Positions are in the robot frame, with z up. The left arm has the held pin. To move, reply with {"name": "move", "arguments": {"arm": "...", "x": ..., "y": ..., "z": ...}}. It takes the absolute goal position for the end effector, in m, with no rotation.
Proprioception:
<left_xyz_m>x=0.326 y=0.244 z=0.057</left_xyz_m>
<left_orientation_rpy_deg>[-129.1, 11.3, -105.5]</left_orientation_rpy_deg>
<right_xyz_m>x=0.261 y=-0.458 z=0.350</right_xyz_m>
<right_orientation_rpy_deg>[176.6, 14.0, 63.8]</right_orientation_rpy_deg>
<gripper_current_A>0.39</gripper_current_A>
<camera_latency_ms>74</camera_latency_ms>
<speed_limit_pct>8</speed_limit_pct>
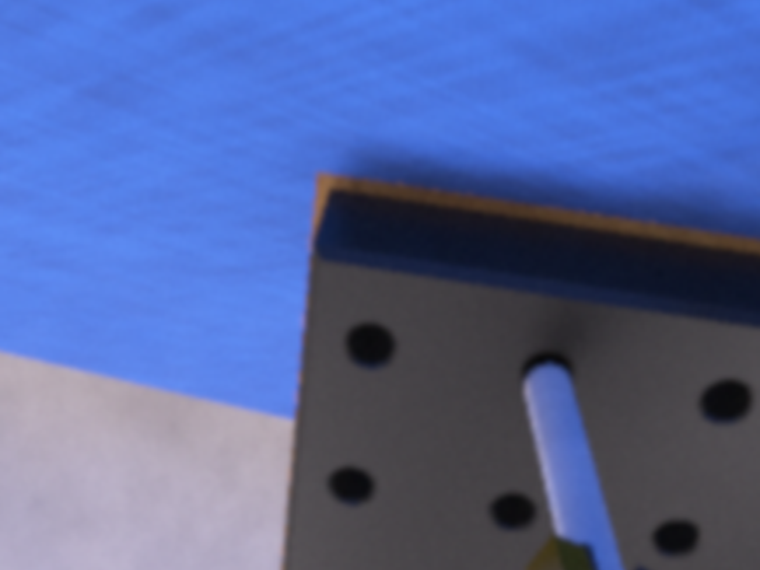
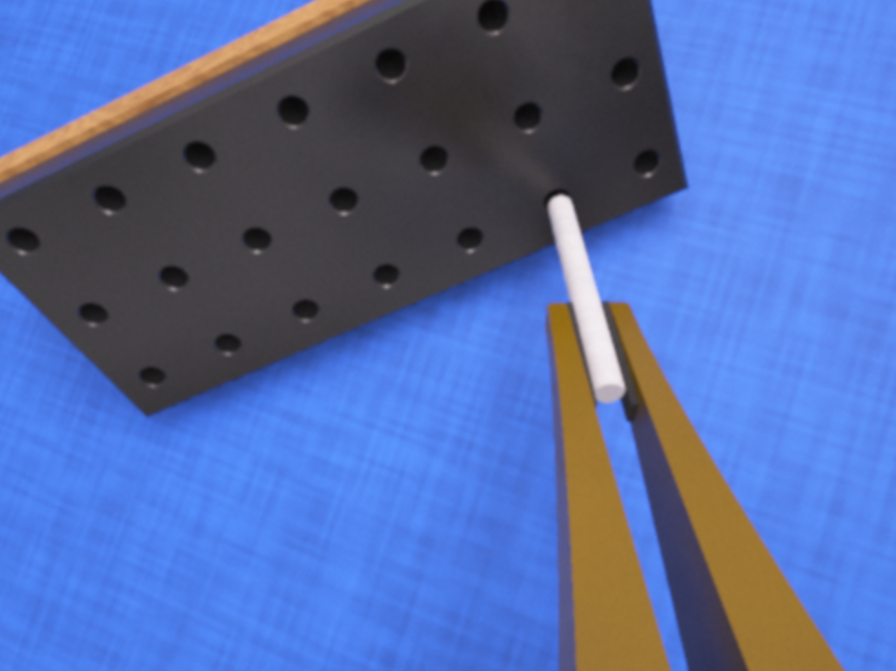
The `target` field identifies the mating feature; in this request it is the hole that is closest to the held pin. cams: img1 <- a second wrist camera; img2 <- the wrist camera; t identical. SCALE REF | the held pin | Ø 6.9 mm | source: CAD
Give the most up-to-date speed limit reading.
8%
